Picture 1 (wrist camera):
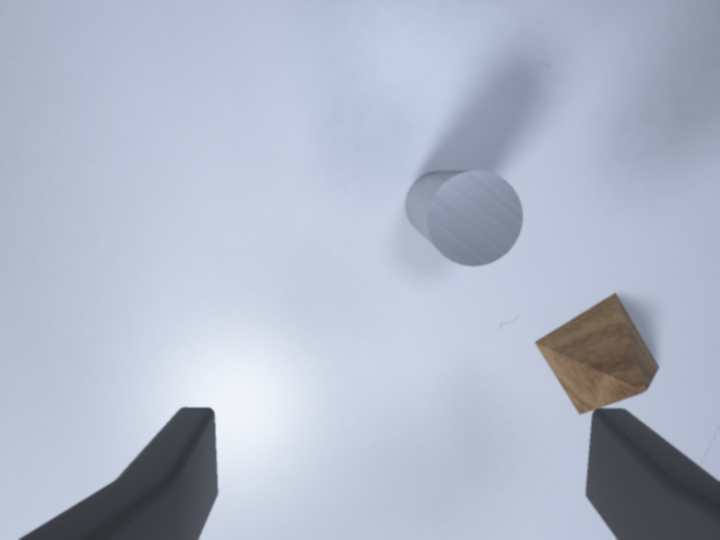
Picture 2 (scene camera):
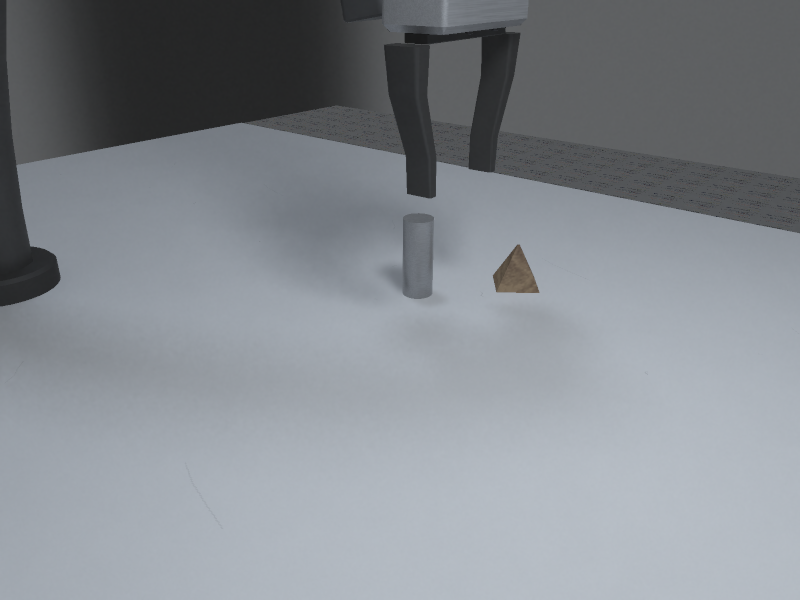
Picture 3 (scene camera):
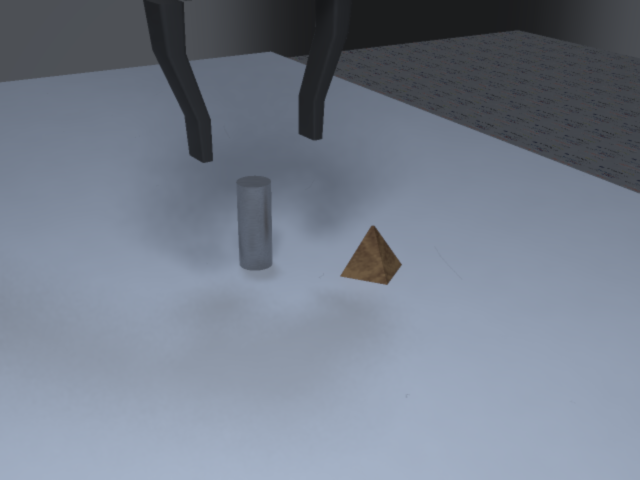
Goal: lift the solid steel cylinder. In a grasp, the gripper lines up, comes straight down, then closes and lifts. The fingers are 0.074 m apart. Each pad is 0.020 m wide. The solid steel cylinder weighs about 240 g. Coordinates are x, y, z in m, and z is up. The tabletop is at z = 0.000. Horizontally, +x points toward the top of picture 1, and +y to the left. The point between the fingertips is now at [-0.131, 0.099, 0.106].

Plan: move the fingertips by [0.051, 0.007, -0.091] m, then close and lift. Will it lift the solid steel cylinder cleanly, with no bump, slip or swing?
No.
